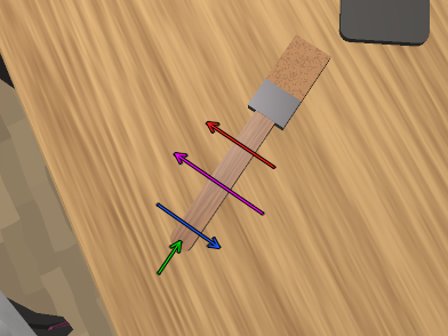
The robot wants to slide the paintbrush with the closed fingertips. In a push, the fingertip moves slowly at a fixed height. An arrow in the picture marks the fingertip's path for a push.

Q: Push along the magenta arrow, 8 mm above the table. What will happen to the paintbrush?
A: It slides, and turns clockwise by about 30° (seen from above).
